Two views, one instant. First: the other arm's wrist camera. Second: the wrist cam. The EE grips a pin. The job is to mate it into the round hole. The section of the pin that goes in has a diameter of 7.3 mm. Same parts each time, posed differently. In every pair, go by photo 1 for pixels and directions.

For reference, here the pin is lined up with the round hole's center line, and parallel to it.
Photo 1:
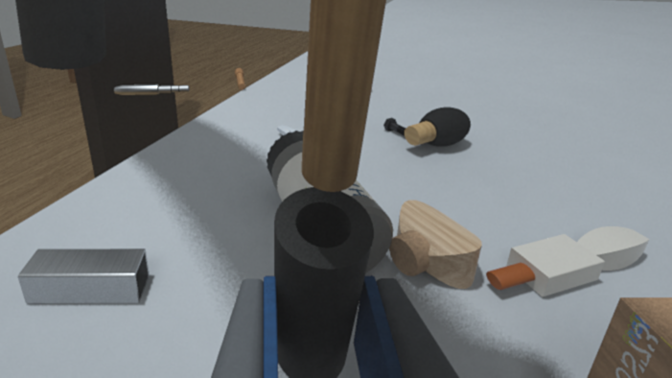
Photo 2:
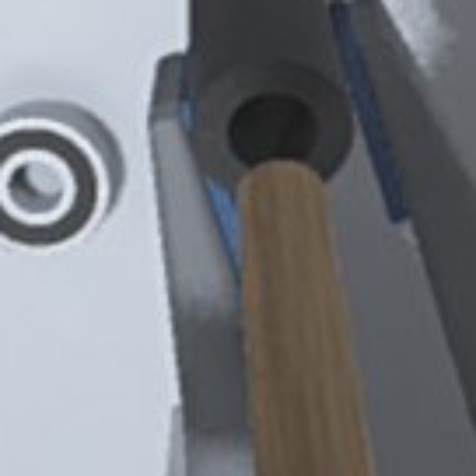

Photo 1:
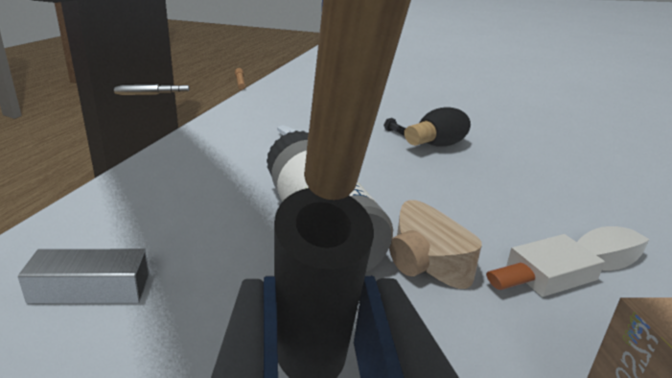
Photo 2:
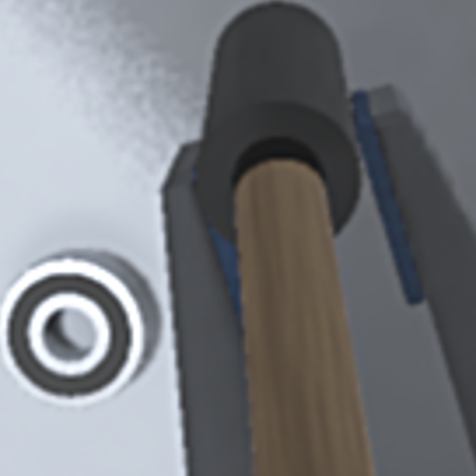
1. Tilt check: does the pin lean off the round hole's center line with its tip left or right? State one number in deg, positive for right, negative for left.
-3

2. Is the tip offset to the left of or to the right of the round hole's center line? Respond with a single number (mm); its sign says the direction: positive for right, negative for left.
0.2

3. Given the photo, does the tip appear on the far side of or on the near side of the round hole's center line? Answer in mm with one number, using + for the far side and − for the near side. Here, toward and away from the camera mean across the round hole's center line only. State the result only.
1.6
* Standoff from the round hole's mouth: 7.5 mm

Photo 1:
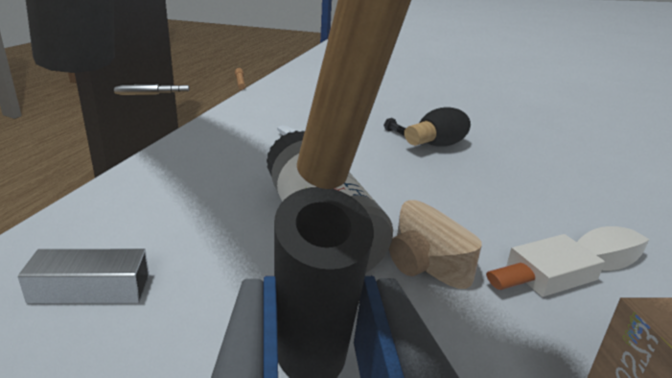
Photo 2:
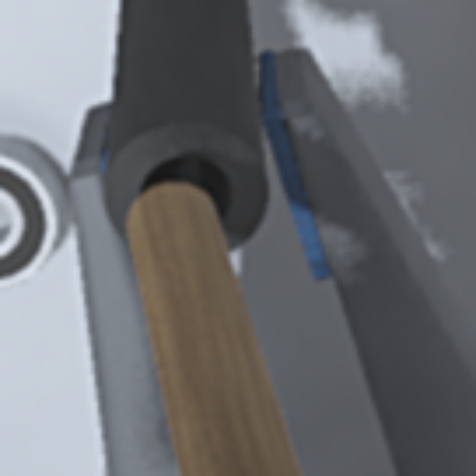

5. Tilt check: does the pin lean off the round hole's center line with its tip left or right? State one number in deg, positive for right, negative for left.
-8

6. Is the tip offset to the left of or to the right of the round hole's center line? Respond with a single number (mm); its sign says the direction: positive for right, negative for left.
-1.1

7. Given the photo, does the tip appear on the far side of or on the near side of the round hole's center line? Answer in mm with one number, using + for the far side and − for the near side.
2.8
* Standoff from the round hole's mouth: 7.3 mm

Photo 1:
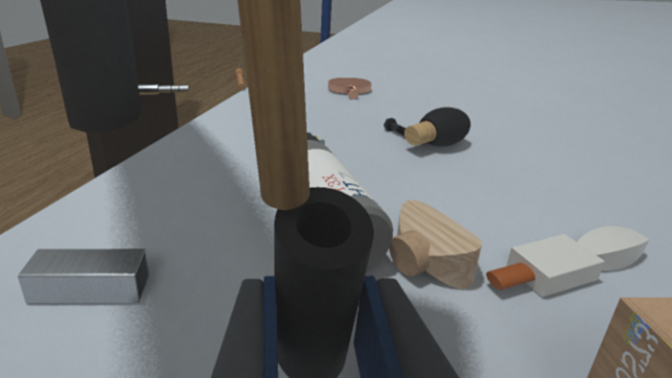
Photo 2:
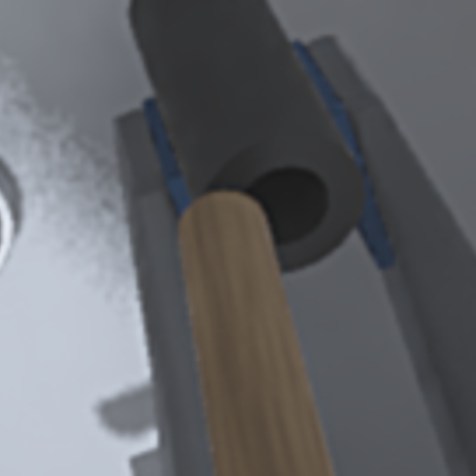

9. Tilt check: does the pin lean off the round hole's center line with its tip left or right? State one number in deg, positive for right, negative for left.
5

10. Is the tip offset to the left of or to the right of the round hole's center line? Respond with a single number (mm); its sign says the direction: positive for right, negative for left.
-5.8

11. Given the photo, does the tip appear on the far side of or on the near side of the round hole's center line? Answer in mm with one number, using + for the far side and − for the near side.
1.9
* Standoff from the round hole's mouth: 2.8 mm
